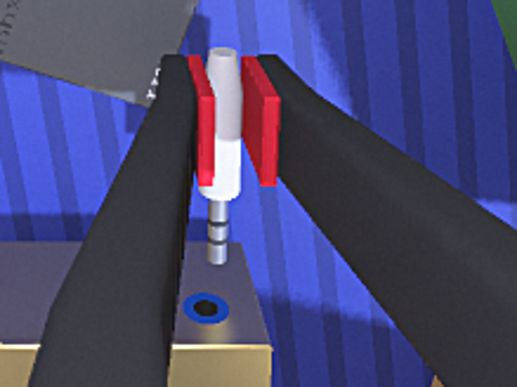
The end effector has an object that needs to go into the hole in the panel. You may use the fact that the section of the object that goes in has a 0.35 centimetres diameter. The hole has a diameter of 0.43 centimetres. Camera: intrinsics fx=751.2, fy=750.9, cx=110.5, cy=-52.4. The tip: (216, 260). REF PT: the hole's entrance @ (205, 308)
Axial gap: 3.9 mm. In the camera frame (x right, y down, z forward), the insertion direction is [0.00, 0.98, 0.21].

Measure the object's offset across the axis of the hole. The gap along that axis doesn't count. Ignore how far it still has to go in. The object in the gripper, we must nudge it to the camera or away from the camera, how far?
To the camera, 7.9 mm.
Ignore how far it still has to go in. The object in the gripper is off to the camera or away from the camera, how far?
Away from the camera, 7.9 mm.
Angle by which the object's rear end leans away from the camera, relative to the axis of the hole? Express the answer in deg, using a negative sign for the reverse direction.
0
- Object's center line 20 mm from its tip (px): (219, 158)
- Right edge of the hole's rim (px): (218, 309)
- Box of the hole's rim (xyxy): [193, 300, 218, 316]
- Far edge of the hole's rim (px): (206, 300)
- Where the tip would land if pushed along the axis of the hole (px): (215, 279)
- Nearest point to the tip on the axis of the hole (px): (206, 288)
